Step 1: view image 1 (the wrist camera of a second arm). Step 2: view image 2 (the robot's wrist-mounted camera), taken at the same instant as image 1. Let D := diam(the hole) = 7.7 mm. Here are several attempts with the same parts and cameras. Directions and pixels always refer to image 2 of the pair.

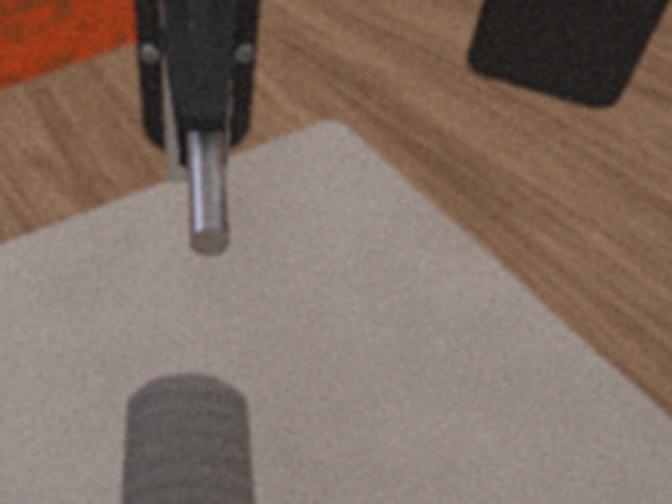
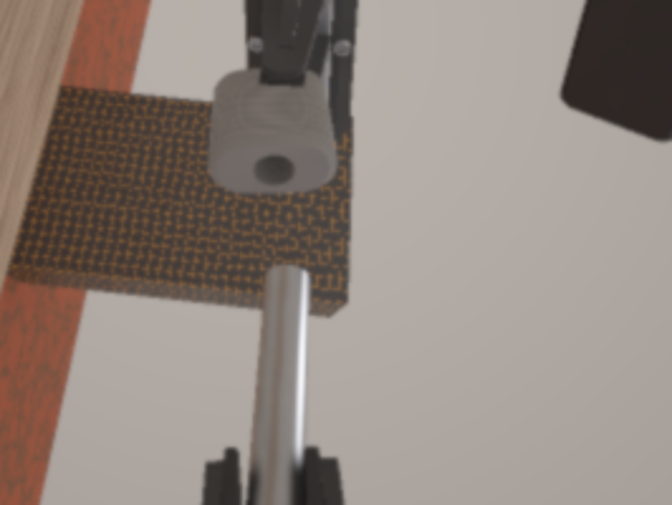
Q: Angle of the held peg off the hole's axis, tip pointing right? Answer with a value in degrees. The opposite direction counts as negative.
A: 5
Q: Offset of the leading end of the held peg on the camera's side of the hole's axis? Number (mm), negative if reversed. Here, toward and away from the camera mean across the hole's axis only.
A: 4
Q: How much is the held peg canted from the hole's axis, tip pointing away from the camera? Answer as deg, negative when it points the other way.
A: 0

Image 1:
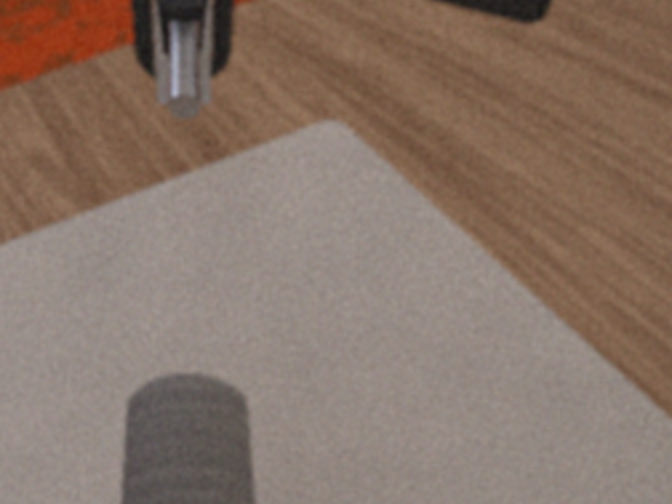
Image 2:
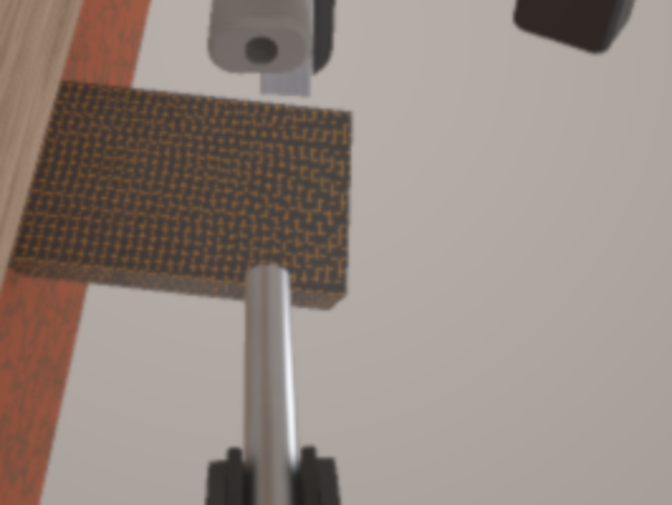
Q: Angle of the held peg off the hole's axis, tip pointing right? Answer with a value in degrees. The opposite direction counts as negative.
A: 0
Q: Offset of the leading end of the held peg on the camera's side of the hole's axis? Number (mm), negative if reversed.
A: 0
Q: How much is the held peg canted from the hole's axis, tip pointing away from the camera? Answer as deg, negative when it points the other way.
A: 0

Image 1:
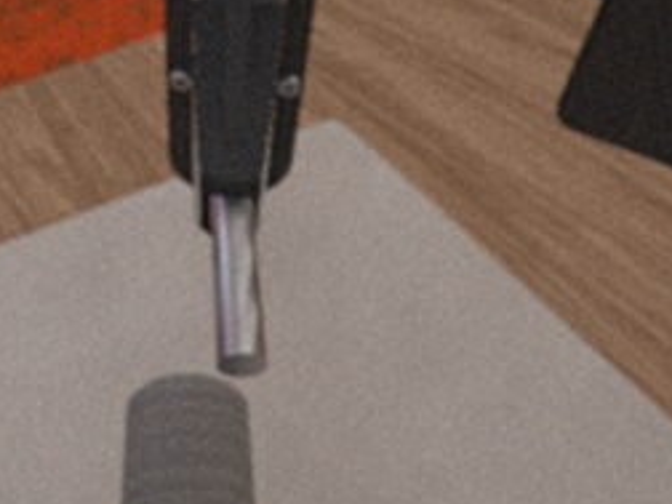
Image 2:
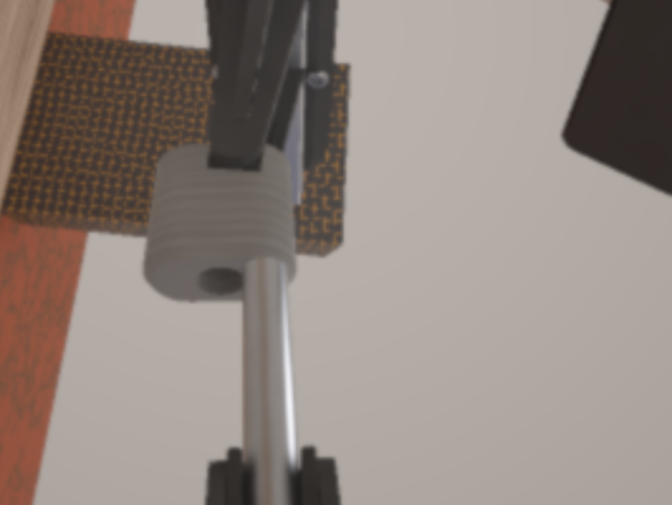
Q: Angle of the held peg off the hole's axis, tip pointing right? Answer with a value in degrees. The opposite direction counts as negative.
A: -1
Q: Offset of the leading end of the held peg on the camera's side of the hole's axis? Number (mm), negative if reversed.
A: 7
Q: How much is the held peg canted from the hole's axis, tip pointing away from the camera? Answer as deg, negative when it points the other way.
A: 0
